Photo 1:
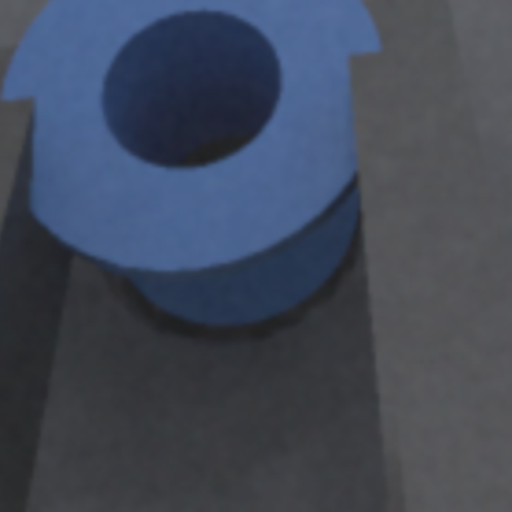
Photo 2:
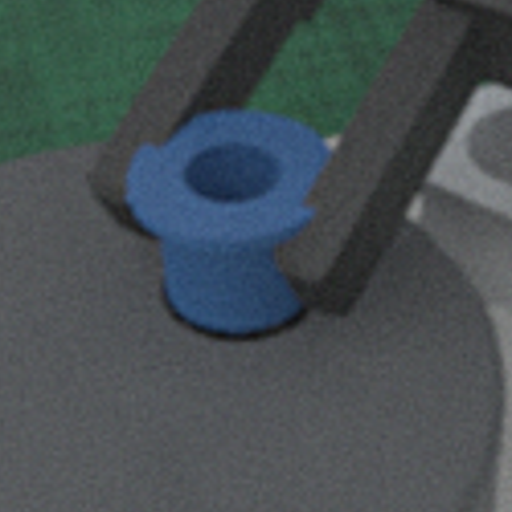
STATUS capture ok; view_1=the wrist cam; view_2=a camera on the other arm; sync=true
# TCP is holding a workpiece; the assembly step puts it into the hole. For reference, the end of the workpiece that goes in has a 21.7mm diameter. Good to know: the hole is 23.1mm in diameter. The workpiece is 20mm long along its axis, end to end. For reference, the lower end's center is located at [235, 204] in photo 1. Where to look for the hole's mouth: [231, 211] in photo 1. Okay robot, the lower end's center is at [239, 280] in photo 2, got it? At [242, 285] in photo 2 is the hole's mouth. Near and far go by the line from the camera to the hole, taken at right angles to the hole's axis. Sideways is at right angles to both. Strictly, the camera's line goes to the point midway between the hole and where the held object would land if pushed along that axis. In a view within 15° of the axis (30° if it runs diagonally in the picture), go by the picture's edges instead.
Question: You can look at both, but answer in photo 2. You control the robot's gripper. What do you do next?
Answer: It's lined up and straight, so slide it straight in.
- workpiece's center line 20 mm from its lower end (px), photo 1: [192, 89]
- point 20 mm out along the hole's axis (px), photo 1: [189, 96]
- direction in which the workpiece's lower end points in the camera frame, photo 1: [0.08, 0.57, 0.82]
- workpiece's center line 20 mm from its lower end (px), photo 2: [232, 174]
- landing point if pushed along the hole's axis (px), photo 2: [239, 284]
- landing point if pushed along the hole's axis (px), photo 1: [237, 209]
